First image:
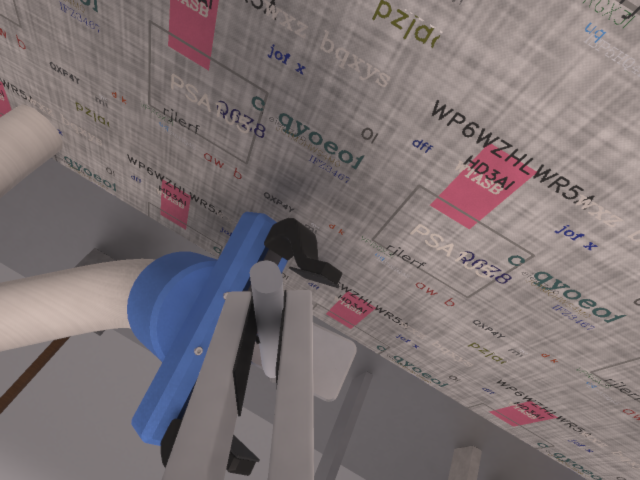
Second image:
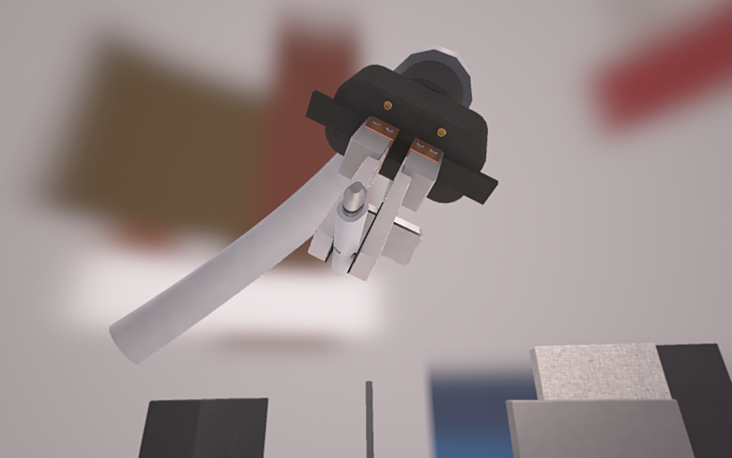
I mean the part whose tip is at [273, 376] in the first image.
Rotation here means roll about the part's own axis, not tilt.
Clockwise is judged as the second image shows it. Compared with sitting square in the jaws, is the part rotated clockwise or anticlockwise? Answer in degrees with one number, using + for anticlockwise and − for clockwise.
-19.9

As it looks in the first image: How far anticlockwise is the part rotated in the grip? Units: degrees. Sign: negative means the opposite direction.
19.9

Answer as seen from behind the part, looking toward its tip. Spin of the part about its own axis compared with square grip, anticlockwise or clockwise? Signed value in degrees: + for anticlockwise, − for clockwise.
19.9

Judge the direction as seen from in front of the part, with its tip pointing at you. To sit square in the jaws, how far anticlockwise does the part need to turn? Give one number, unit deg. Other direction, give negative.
19.9
